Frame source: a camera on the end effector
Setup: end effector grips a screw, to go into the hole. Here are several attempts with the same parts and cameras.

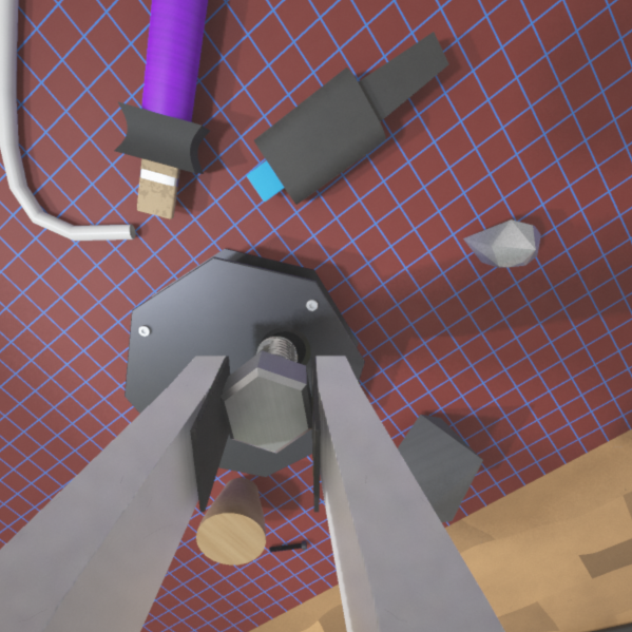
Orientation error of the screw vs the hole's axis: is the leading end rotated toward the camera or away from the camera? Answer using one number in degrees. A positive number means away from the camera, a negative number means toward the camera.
0
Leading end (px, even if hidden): (277, 354)
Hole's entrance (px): (285, 351)

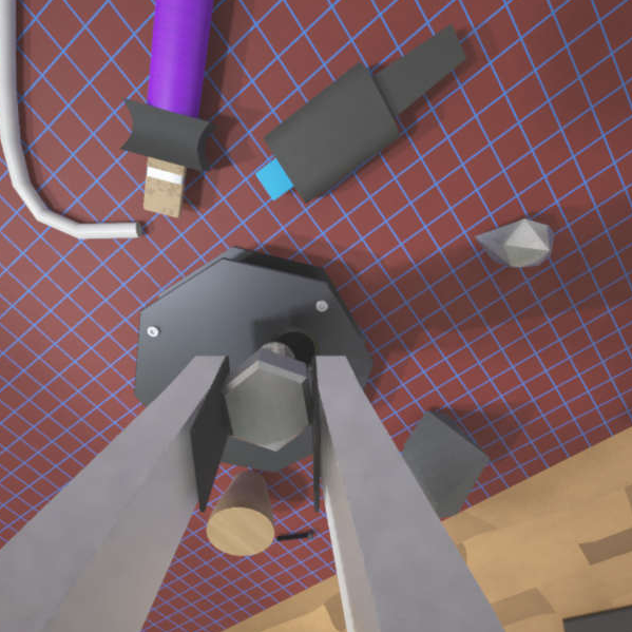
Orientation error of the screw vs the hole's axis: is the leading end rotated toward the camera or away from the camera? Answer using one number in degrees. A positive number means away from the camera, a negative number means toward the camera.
+9
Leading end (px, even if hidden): (275, 360)
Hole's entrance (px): (294, 351)

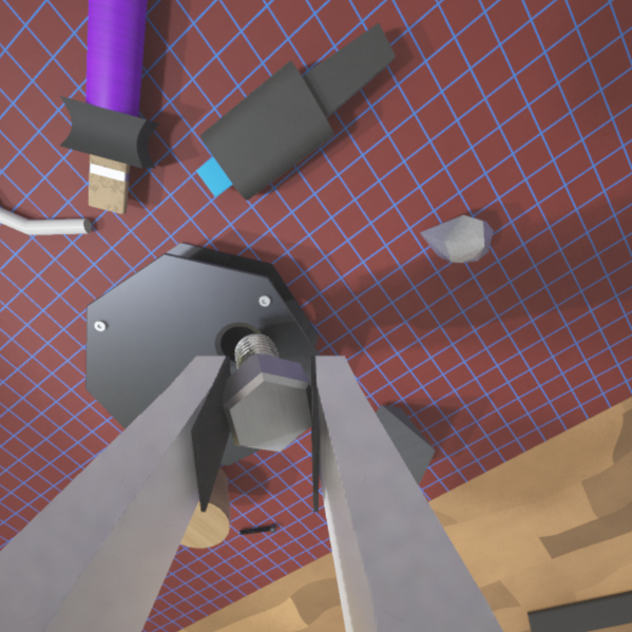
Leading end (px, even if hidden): (255, 351)
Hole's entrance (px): (240, 346)

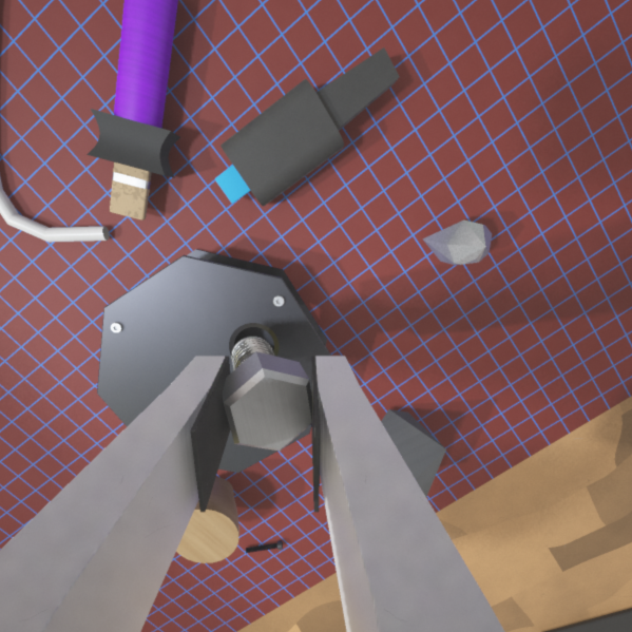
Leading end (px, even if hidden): (251, 354)
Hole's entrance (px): (254, 346)

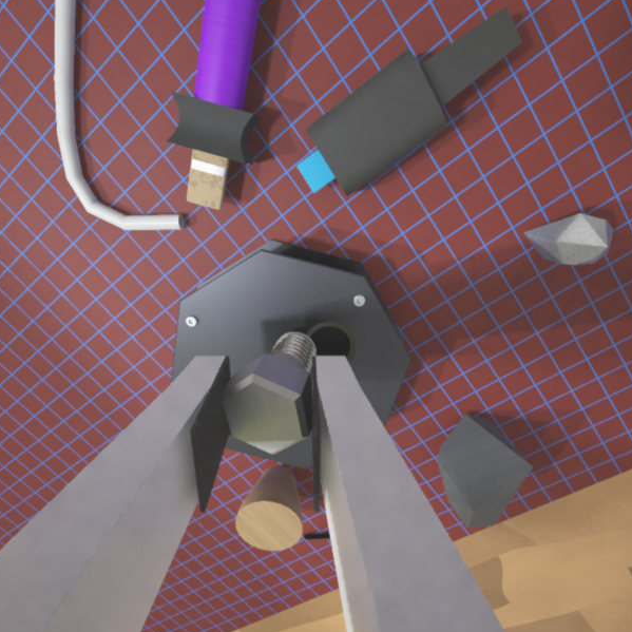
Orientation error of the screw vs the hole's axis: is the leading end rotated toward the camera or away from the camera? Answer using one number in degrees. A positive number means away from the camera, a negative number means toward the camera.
-4
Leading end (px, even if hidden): (296, 349)
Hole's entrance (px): (329, 346)

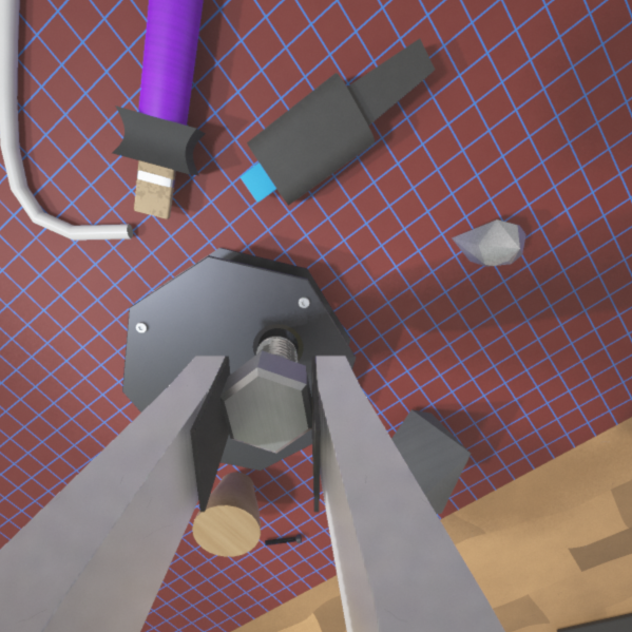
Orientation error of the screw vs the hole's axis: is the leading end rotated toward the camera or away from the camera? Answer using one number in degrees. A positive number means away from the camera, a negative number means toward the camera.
0
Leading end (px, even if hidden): (277, 354)
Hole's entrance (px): (278, 347)

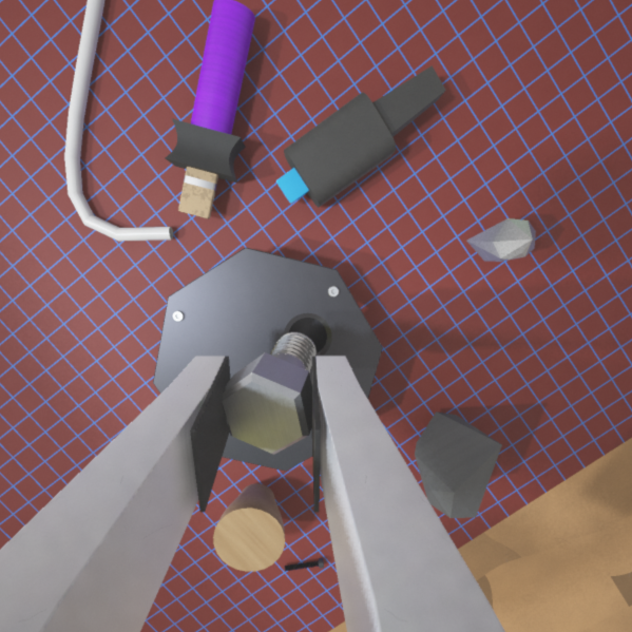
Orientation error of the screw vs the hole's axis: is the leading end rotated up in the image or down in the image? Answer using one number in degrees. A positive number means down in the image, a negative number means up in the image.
-15
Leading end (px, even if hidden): (296, 350)
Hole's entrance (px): (307, 337)

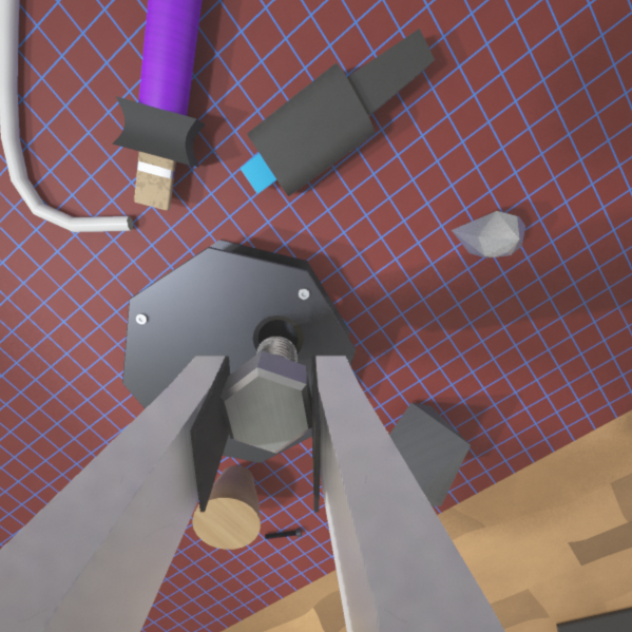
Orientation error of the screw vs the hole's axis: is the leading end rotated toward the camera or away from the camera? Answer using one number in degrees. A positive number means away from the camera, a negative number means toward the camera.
0
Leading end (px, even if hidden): (277, 354)
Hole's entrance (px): (278, 339)
